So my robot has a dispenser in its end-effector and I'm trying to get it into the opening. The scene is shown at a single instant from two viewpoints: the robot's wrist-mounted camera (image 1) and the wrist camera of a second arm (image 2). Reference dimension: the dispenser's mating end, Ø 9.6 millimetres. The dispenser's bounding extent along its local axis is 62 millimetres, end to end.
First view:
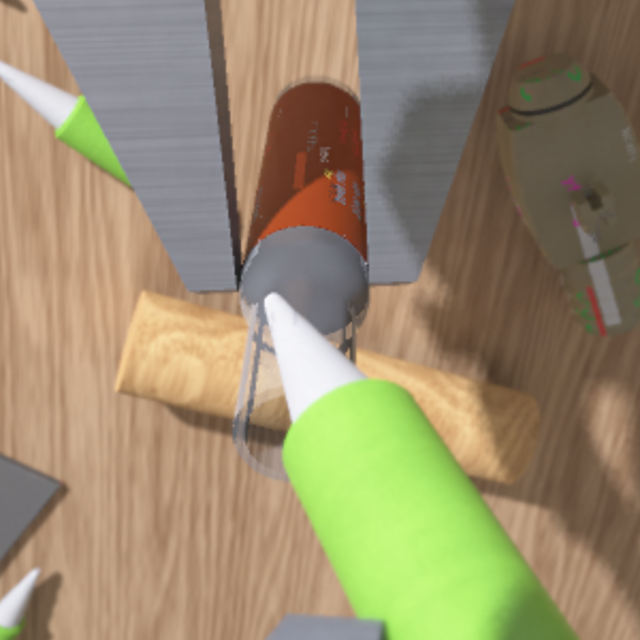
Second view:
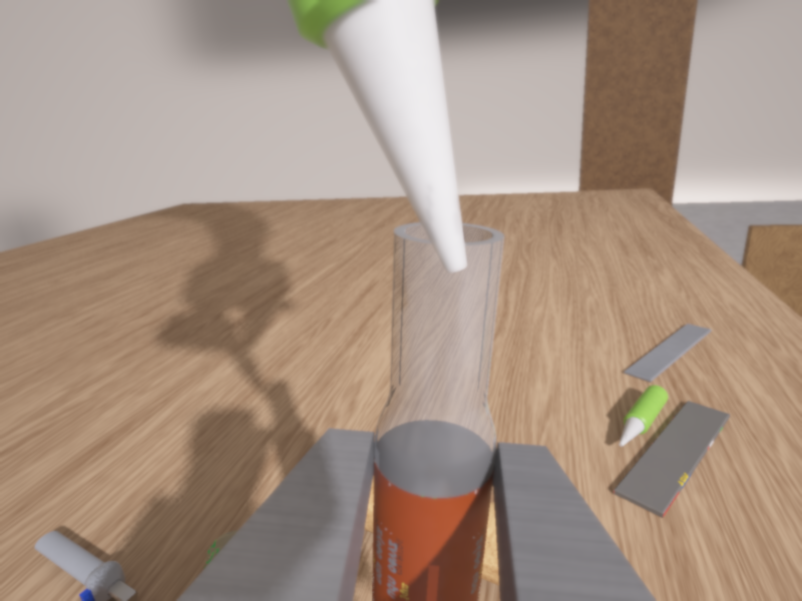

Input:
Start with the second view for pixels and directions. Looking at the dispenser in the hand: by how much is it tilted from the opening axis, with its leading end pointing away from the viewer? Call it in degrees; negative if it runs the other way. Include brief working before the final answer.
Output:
If it were straight, the dispenser would be seen about 74° from end-on
It's seen about 78° from end-on
Its tail end leans 78 - 74 = 4° away from the viewer, so its leading end points toward the viewer
Answer: -4
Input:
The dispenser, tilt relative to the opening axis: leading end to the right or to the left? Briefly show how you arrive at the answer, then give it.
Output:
Leading end at x=456, y=268
20 mm back along its center line: x=386, y=47
If it were straight, that would be at x=474, y=26
The difference has a component of 88.2 px to the left
At about 12.2 px/mm, that's 88.2 / 12.2 = 7.2 mm
Its tail end leans asin(7.2 / 20) = 21° that way, so its leading end points to the right
Answer: Right
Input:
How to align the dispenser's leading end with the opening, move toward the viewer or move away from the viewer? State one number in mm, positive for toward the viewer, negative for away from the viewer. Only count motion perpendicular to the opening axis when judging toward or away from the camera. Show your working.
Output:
The second view: leading end at x=456, y=268, opening at x=448, y=232
The first view: leading end at x=272, y=300, opening at x=294, y=435
Let g be the gap along the axis, d the offset away from the second view's camera, and s the offset to the right in the second view
s ≈ 1.2 mm
In the second view it looks -3.3 mm out along the axis: 0.98 g + 0.21 d = -3.3
In the first view it looks -13.9 mm out along the axis: 0.63 g + 0.77 d + 0.09 s = -13.9
Solving: g = 0.6 mm, d = -18.7 mm
Answer: -18.7
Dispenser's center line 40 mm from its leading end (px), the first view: x=432, y=575
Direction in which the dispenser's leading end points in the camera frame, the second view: [0.32, 0.92, 0.23]
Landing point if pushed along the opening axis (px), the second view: x=456, y=273
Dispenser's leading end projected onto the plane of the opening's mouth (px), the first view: x=273, y=298
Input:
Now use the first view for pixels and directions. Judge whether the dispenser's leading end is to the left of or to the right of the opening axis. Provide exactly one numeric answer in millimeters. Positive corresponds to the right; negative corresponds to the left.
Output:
-3.8
